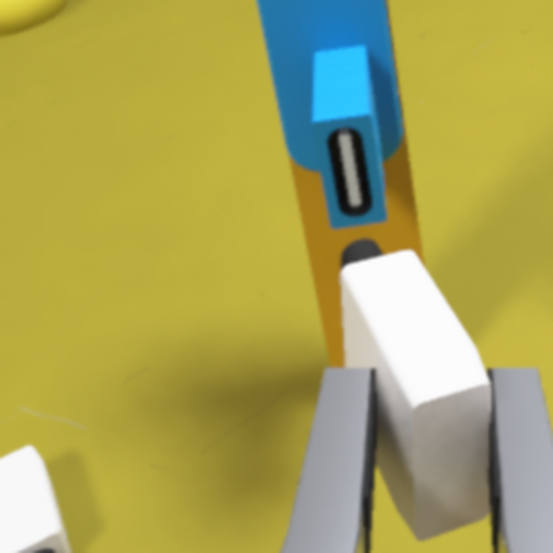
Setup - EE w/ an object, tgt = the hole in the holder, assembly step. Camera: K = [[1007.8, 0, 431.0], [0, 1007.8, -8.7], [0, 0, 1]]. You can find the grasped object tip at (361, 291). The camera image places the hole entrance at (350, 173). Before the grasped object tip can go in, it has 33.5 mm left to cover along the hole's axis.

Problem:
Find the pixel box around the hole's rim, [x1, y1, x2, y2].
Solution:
[327, 127, 372, 217]

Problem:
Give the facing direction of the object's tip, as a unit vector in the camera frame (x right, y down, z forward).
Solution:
[-0.37, -0.33, 0.87]

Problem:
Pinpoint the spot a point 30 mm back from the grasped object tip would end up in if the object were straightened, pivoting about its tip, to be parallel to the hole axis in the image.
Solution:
(368, 444)

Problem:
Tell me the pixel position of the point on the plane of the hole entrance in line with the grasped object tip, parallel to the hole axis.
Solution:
(356, 172)

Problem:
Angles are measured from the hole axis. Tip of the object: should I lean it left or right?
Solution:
Right.

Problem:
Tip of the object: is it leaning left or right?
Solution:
Left.

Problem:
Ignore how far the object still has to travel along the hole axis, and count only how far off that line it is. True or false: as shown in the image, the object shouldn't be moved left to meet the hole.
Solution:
False

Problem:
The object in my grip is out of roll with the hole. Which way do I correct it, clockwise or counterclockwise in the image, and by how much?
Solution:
Counterclockwise, by 6°.

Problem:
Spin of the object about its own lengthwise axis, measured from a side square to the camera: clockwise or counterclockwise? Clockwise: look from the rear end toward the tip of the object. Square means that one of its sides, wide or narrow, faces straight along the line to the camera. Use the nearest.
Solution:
Clockwise

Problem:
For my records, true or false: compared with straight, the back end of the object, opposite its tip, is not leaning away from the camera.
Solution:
True

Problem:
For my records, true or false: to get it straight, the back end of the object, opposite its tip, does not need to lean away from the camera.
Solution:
False
